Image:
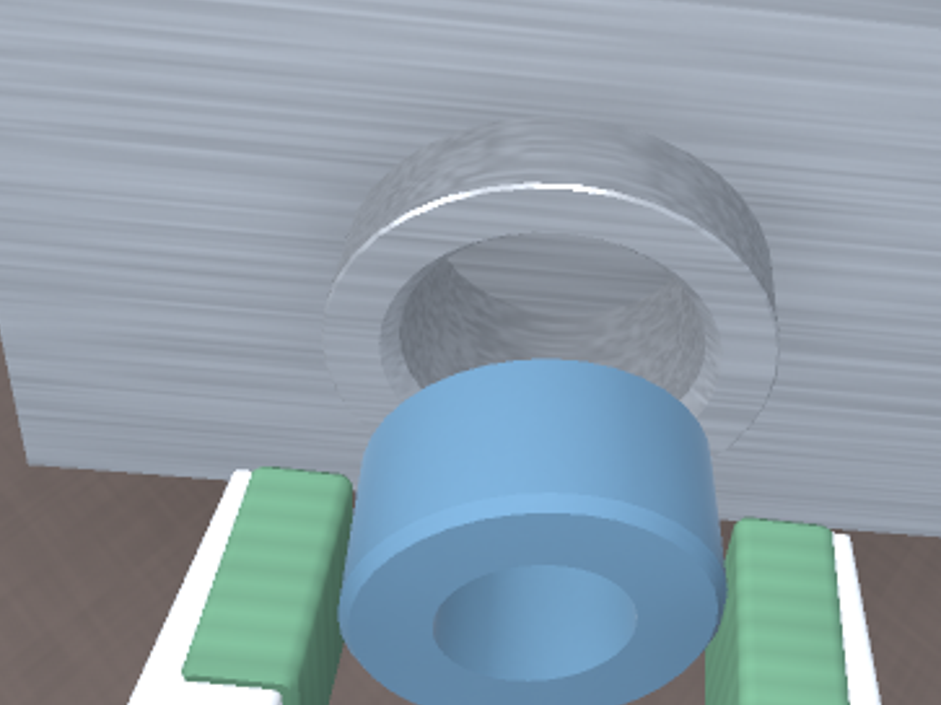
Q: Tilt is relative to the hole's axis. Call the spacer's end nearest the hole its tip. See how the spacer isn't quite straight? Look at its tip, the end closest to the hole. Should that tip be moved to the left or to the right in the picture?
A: Right
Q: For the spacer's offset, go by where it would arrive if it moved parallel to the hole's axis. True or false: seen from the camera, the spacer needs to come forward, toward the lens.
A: False
